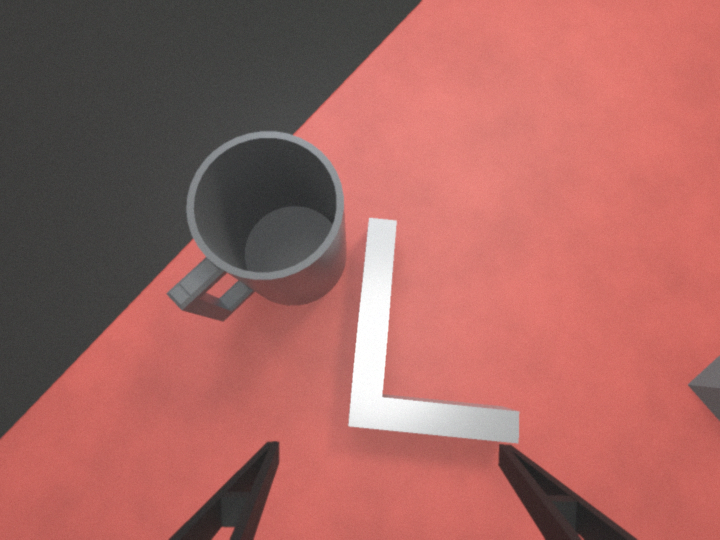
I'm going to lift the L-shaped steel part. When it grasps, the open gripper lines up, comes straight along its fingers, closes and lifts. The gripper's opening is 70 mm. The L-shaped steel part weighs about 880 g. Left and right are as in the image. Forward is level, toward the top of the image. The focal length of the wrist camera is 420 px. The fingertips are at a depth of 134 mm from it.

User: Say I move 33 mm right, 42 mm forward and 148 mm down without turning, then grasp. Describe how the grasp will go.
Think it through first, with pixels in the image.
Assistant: Open fingertips: (366, 339) and (468, 340)
Their height above the table: 5 mm
Way in: a finger hits the L-shaped steel part at (367, 352).
Answer: A finger hits the L-shaped steel part on the way in.
